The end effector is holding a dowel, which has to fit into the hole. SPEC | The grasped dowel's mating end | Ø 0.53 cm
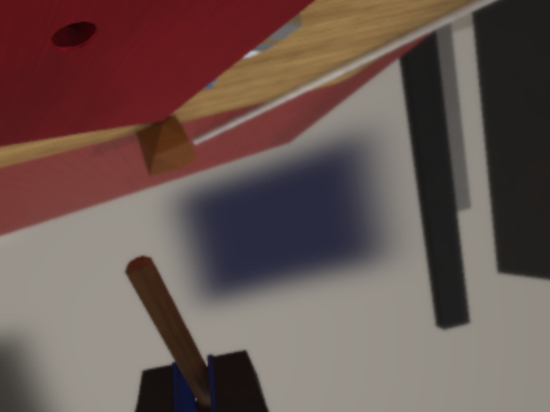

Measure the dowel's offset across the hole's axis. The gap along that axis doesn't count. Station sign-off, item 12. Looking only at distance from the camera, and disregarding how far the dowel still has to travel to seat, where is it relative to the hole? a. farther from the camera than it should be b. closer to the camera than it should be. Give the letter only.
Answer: a

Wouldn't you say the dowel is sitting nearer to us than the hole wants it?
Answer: No

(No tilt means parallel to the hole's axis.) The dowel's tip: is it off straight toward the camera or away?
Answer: Toward, by 17°.

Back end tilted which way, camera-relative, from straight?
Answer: Away from the camera.

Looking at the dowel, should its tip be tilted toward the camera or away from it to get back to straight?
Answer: away

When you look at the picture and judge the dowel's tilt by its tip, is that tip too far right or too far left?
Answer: The tip is too far left.

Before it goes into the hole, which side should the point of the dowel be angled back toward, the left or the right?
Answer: It should be angled back toward the right.

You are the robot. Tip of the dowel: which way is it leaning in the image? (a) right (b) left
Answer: b

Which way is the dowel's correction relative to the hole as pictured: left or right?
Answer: Right

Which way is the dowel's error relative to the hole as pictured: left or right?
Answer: Left

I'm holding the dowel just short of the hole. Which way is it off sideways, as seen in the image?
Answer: Left.
